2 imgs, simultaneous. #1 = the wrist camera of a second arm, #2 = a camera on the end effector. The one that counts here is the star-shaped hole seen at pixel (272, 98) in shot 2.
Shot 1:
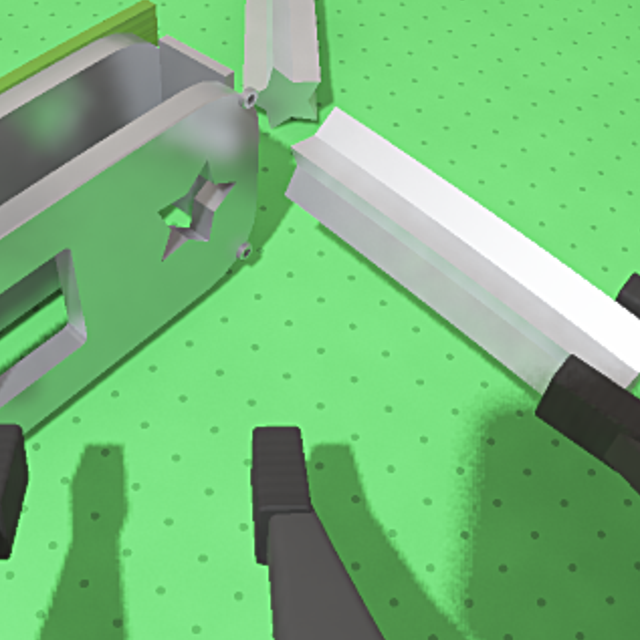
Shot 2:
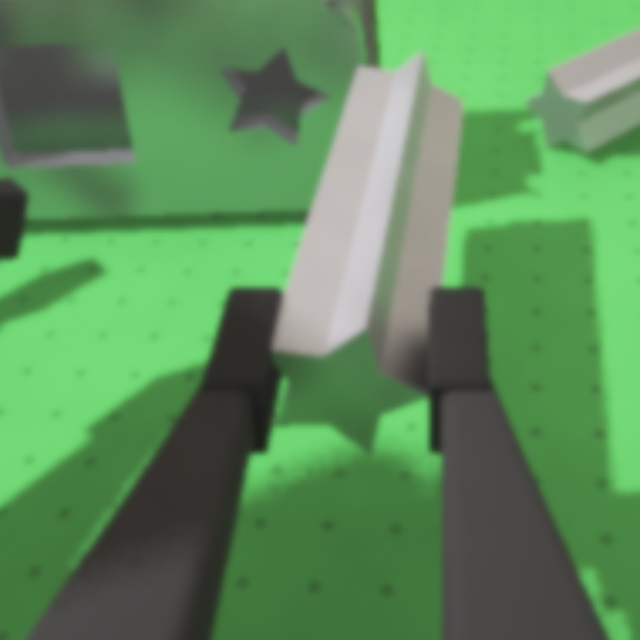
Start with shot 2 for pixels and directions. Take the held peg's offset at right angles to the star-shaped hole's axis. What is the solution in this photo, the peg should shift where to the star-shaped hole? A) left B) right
A
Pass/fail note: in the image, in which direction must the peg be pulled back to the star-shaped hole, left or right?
Left
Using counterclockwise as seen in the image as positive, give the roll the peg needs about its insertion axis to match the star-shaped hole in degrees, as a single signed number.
2
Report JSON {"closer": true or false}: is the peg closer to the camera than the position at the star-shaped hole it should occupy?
{"closer": true}
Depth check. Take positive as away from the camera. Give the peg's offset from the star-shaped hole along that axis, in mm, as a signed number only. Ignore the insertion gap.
-12.3
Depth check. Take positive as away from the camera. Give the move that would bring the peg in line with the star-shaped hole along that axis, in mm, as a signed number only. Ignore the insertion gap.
+12.3
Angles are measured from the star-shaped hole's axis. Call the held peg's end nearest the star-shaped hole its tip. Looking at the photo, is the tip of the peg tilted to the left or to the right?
To the right.
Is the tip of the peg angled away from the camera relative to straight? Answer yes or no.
no
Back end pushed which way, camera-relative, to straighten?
Toward the camera.
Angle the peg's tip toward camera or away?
away
